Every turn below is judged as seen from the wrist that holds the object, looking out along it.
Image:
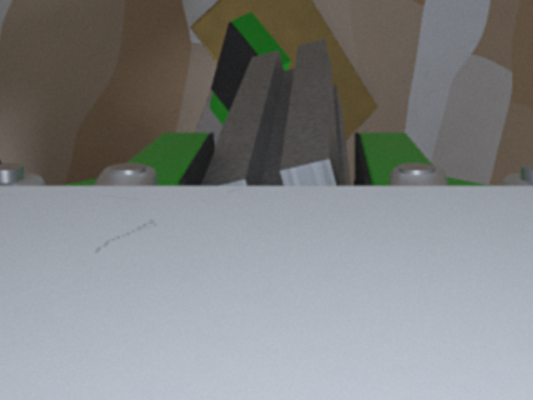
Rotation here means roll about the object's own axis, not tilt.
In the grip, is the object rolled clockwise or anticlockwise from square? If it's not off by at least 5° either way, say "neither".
anticlockwise
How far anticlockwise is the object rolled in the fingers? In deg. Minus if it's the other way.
14
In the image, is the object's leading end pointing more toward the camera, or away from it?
away
